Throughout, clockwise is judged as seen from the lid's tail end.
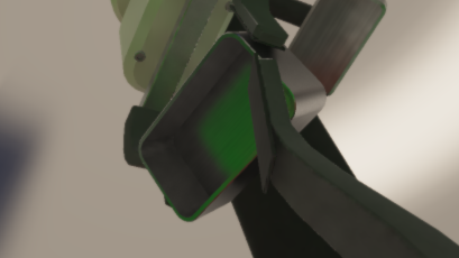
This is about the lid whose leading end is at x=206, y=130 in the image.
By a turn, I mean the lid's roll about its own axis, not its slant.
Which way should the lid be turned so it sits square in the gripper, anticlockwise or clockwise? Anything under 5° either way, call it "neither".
clockwise
